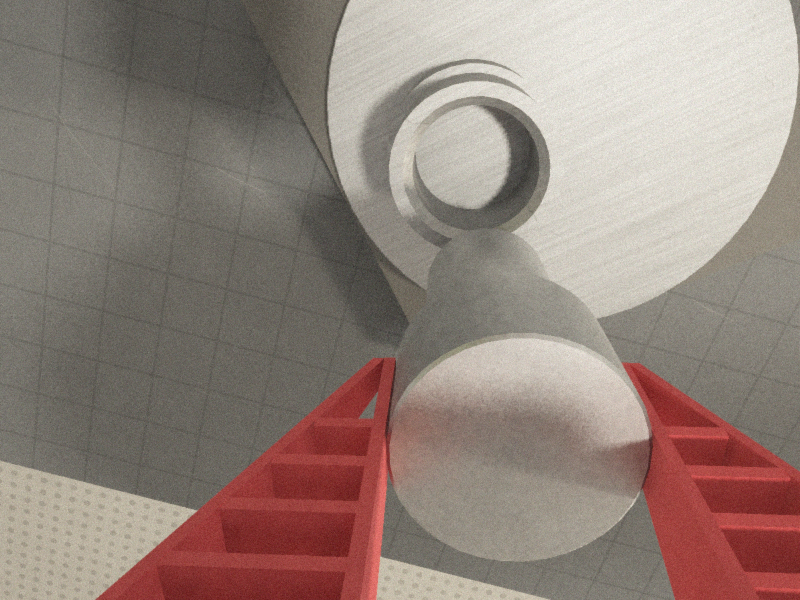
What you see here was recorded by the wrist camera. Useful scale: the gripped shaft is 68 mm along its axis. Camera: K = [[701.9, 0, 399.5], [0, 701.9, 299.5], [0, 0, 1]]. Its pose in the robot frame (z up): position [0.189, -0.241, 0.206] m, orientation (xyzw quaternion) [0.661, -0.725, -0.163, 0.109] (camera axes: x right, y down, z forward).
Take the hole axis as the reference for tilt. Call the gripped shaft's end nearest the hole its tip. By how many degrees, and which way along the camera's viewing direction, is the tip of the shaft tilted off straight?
2.1° away from the camera
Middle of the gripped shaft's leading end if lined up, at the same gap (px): [477, 178]
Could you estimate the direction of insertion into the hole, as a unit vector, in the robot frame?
[0.00, 0.00, -1.00]
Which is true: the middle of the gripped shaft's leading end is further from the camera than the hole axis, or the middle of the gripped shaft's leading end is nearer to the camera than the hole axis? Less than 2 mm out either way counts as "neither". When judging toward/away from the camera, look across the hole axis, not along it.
Further
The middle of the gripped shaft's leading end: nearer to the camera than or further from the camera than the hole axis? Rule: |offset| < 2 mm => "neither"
Further
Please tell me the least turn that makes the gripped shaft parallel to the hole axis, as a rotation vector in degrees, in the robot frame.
[0, -2, 0]
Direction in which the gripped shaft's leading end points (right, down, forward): [0.05, -0.35, 0.94]
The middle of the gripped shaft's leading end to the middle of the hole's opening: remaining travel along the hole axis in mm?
Hard to tell from nearly end-on: probably 3 to 19 mm. A side view would settle it.
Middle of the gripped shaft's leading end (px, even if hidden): [485, 283]
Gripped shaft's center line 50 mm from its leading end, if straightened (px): [504, 402]
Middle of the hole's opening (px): [475, 172]
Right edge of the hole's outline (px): [540, 159]
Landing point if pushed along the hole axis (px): [484, 273]
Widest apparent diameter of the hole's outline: 130 px
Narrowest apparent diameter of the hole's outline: 125 px
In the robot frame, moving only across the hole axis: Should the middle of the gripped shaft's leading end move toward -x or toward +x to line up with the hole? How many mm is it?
+x, 23 mm
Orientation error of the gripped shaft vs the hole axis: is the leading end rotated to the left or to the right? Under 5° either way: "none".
none
